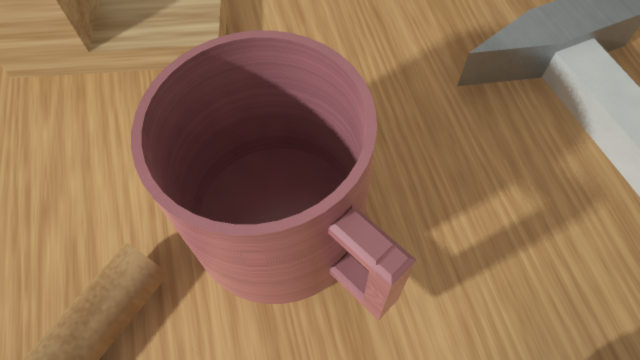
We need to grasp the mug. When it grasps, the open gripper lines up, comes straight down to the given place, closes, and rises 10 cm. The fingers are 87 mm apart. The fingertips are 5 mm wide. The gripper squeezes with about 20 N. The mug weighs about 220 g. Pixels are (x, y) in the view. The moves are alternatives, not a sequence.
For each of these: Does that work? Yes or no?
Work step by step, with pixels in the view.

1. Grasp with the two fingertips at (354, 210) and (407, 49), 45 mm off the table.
Way in: a finger hits the mug at (364, 165).
Answer: No

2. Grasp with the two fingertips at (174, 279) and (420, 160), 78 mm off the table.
Way in: clear.
The fingers overlap it by 5 mm from their tips.
They meet a corner or a slope.
That's too steep for friction to hold.
Answer: No

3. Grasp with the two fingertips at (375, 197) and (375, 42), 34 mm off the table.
Way in: a finger hits the mug at (375, 134).
Answer: No

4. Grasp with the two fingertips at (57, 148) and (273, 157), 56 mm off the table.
Way in: clear.
The fingers overlap it by 28 mm from their tips.
Width at the pads: 3 mm
Once gripped, the pads press on it about 5° from head-on.
Weight: about 220 g
Center of mass: (279, 195), 44 mm horizontally from the middle of where it's gripped
The pads can hold that.
Answer: Yes

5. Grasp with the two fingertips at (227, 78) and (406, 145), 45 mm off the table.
Way in: clear.
The fingers overlap it by 38 mm from their tips.
They meet a corner or a slope.
That's too steep for friction to hold.
Answer: No
